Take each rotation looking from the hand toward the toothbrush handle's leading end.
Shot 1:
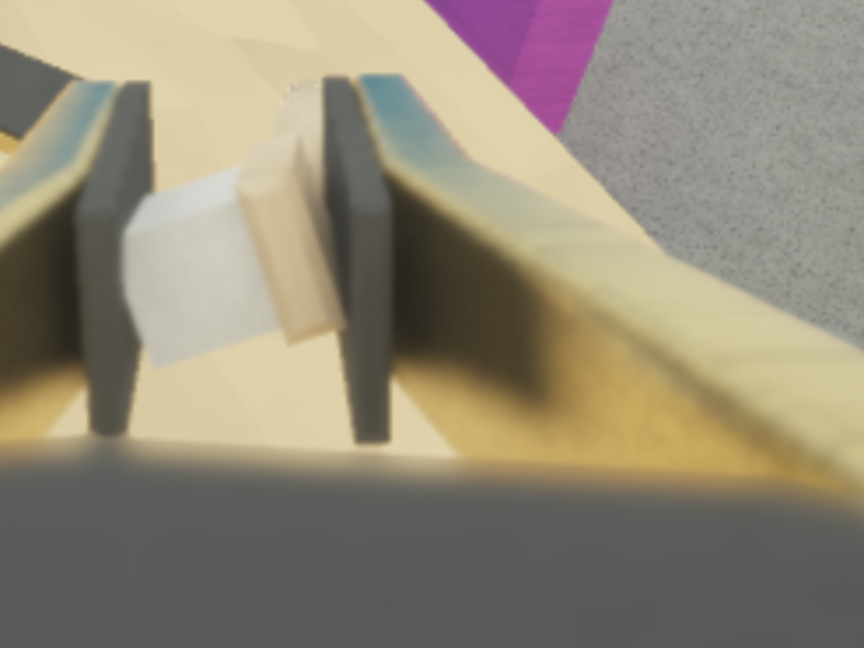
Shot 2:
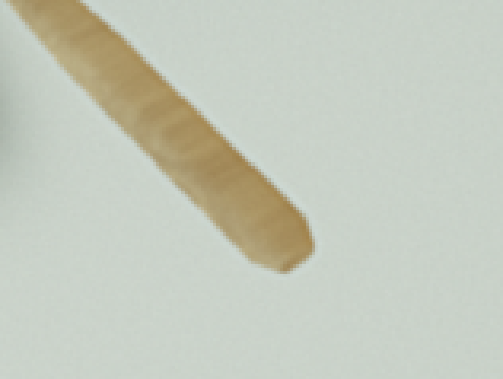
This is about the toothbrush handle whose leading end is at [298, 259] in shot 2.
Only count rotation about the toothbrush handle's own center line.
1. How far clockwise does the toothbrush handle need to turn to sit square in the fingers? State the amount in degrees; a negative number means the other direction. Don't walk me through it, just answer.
17.6
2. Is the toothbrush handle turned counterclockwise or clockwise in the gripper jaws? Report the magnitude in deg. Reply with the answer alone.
17.6° counterclockwise
